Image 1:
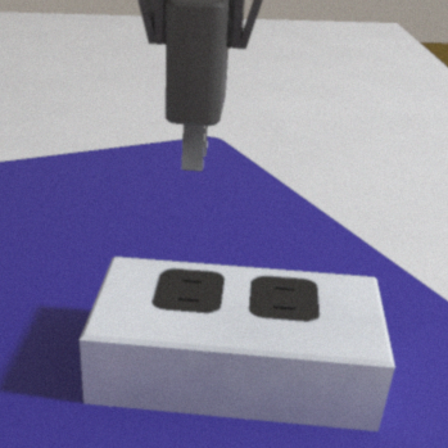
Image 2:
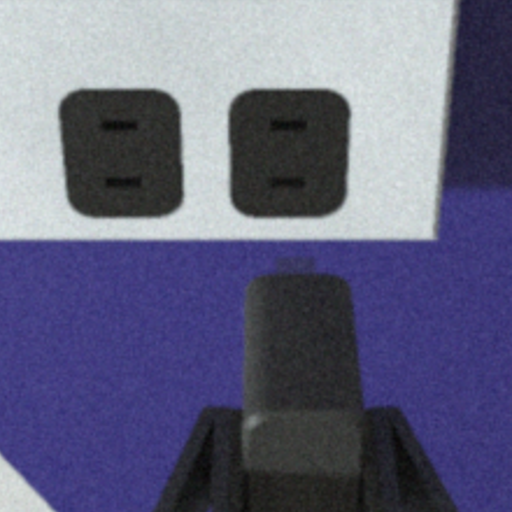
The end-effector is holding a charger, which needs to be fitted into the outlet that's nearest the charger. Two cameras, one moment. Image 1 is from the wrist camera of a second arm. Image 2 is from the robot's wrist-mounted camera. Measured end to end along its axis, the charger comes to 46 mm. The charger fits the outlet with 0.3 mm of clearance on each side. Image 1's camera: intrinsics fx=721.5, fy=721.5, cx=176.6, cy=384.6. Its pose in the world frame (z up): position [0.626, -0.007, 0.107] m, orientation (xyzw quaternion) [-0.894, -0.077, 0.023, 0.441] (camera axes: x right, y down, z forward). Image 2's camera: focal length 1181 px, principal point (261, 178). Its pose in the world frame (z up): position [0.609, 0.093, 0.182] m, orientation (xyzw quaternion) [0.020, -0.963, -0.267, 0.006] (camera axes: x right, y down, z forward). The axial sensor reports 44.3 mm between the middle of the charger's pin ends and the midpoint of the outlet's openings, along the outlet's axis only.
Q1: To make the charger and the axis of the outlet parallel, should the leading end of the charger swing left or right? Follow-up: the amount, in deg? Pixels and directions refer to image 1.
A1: 0°
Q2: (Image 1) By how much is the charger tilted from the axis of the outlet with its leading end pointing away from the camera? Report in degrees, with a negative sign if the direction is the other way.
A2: 0
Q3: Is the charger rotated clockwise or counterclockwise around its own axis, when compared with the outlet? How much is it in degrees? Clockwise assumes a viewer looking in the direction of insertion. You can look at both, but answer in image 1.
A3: 0°
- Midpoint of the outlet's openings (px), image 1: (189, 289)
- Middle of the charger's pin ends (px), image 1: (194, 162)
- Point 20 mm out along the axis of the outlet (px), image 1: (191, 235)
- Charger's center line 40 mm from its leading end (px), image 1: (200, 18)
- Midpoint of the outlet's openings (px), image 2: (289, 155)
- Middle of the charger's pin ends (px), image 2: (294, 291)
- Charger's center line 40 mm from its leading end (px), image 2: (301, 471)
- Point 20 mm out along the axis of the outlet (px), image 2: (291, 210)
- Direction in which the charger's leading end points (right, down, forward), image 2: [0.00, -0.51, 0.86]
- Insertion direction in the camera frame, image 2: [0.00, -0.51, 0.86]
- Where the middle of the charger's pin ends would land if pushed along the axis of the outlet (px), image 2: (289, 155)
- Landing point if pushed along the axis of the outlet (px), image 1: (189, 289)
